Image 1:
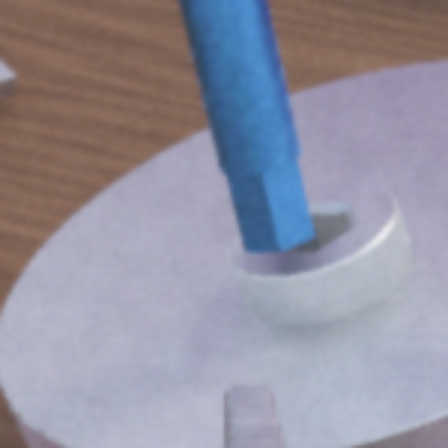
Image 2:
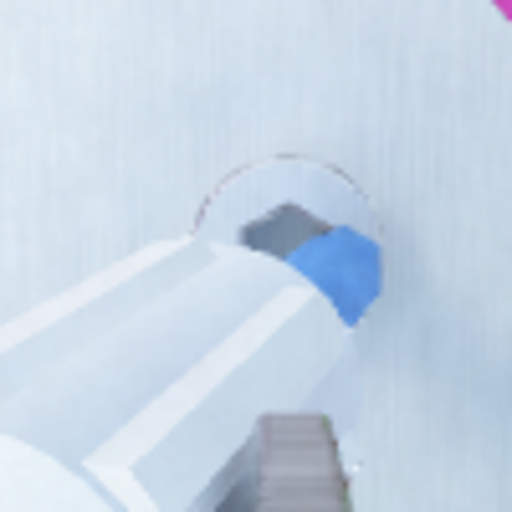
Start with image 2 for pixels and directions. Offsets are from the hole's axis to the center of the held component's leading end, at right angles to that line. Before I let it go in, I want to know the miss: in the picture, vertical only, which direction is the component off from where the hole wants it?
Down

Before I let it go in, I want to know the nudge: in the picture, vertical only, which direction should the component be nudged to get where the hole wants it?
Up

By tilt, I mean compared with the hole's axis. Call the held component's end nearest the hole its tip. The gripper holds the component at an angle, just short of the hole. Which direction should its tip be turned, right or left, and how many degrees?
Left, 10 degrees

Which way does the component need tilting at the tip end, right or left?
Left

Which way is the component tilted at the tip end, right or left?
Right

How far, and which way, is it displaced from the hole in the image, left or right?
6.1 mm right

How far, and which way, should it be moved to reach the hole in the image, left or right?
6.1 mm left

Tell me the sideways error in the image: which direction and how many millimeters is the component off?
Right, 6.1 mm
